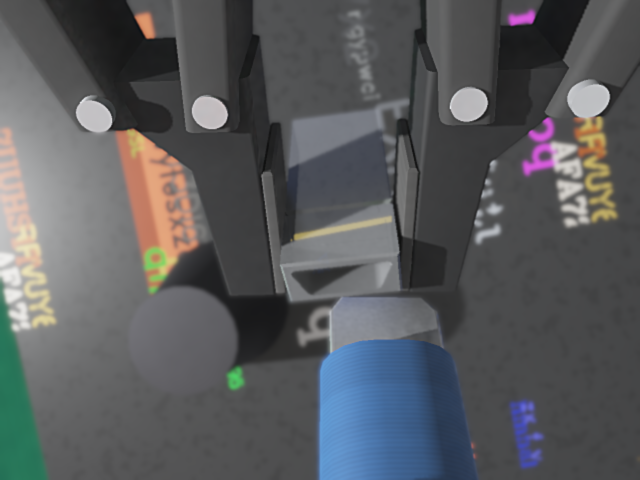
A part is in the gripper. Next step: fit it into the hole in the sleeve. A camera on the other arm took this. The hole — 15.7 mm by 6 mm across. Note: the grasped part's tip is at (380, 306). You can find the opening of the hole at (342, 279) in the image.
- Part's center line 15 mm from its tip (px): (389, 398)
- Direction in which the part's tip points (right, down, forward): [0.00, -0.70, 0.72]
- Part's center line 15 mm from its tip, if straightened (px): (389, 395)
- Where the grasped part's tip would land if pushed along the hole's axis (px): (377, 274)
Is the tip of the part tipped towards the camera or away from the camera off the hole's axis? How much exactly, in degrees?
2° towards
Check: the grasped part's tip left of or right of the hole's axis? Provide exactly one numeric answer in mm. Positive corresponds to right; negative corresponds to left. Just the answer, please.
5.6
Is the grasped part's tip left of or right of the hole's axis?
Right
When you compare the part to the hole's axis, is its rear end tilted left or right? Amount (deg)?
0°
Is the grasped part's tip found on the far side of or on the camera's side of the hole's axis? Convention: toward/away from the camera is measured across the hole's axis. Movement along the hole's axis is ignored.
Camera's side
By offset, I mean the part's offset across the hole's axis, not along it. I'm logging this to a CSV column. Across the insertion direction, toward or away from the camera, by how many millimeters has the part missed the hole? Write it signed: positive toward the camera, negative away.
0.7
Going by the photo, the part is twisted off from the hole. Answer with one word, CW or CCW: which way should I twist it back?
CCW
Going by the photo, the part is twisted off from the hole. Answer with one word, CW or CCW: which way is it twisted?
CW
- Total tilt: 3°
